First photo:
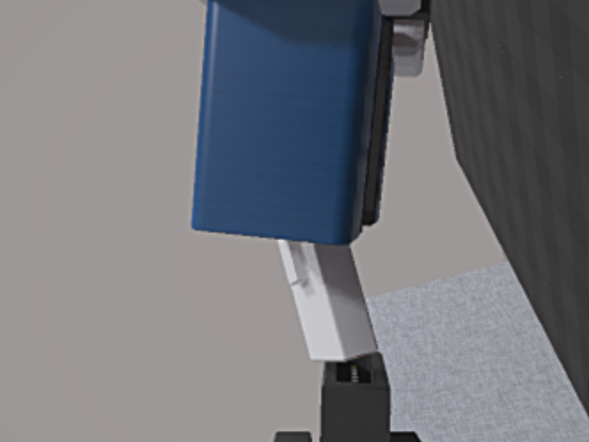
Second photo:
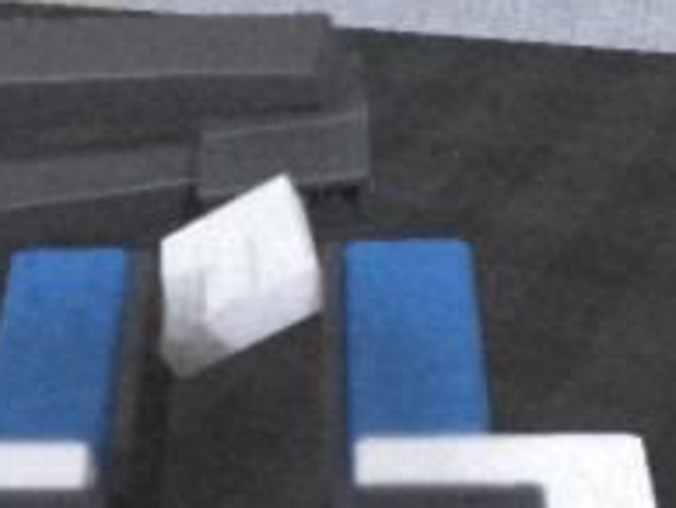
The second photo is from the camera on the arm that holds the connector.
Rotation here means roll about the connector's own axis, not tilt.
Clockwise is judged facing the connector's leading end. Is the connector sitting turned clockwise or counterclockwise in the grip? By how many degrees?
Clockwise, 25°

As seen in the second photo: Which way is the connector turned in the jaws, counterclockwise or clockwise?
Counterclockwise

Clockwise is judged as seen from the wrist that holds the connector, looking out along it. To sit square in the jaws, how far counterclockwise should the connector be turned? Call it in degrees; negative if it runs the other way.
-25

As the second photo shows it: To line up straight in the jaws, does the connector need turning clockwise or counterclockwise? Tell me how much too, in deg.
Clockwise, 25°
